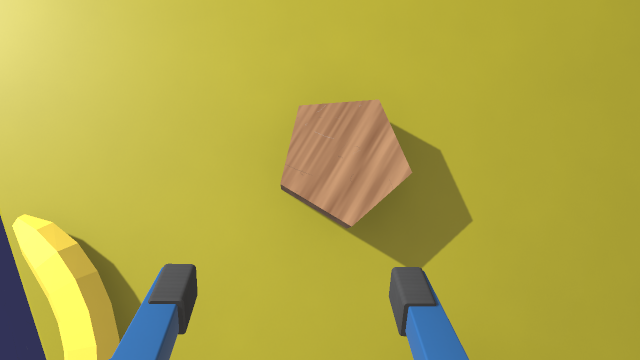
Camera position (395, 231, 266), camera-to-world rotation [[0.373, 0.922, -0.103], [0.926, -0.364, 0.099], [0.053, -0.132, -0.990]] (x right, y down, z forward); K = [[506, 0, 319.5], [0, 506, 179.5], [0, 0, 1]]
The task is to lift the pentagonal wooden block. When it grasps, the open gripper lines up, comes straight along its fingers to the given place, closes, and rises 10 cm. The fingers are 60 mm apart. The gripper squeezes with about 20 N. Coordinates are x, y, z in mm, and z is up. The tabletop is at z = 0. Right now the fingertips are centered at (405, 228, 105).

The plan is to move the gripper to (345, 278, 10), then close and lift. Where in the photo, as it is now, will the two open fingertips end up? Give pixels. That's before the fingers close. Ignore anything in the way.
(282, 121) and (397, 124)

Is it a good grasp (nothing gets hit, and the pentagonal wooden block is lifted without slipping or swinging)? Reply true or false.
true

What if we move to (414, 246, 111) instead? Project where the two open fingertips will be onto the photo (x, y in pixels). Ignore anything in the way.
(261, 284) and (459, 286)

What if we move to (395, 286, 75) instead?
(346, 190) and (500, 193)
